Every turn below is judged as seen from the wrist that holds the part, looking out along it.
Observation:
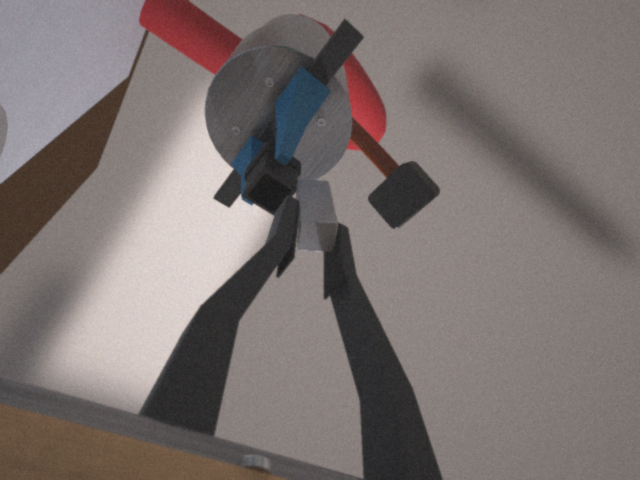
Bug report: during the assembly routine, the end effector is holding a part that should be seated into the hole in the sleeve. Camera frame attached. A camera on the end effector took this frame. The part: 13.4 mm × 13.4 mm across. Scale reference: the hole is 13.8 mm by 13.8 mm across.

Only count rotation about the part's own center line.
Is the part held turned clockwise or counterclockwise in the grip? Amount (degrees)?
Counterclockwise, 26.9°
